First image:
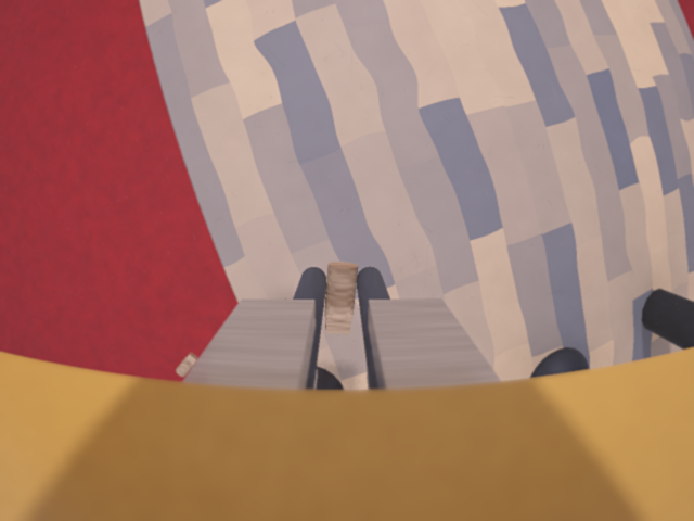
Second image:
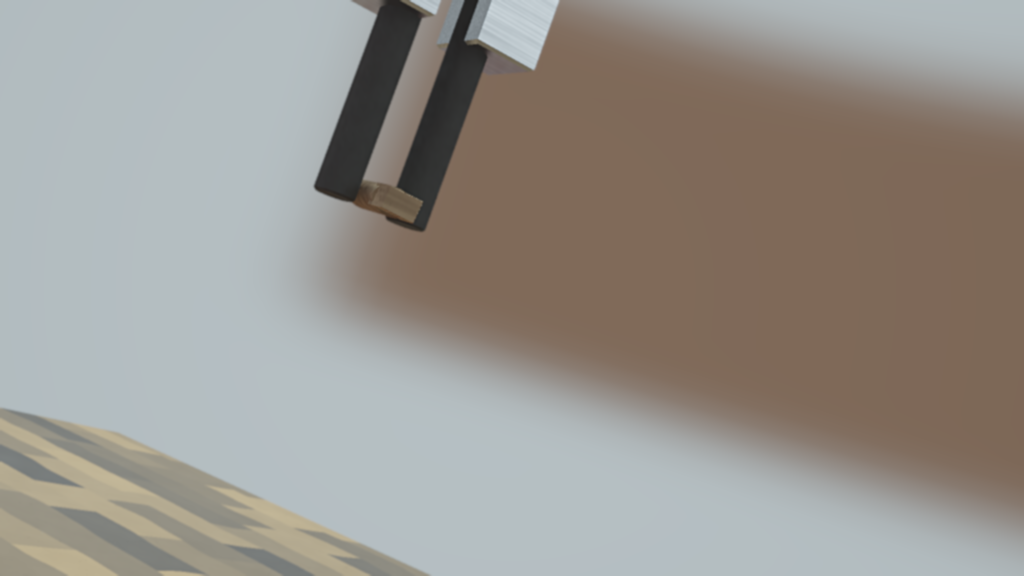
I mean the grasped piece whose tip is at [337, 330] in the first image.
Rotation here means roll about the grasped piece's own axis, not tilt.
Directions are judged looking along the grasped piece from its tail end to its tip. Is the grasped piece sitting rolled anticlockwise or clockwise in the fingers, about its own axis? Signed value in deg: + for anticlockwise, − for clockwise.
+3.5

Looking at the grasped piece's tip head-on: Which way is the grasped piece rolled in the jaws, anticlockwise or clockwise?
Clockwise

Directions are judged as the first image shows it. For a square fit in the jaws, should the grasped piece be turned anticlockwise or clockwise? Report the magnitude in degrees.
Clockwise, 3.5°
